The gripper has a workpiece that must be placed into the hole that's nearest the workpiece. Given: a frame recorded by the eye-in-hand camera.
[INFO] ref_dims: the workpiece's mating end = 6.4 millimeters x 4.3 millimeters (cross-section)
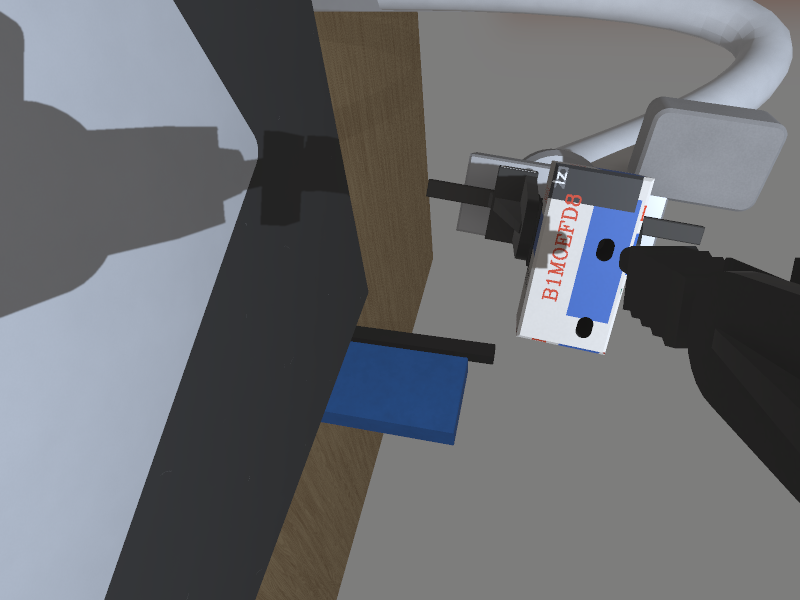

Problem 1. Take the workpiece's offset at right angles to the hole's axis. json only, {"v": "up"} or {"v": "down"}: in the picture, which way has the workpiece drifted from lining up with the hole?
{"v": "up"}

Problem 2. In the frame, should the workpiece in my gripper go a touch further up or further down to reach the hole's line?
down

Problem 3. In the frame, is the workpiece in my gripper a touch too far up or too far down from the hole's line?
up

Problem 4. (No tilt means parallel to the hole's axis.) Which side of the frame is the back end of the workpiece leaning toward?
Right

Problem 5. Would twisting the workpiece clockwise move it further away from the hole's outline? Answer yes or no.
No

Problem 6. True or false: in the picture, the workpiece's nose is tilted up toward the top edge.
True

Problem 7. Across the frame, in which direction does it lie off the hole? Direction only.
right

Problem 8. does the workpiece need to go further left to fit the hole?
yes
